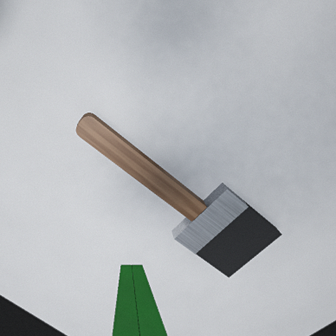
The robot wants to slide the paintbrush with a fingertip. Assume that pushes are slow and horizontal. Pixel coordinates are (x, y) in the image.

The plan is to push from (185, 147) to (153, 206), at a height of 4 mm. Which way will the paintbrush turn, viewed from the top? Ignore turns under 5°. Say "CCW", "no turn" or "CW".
CCW
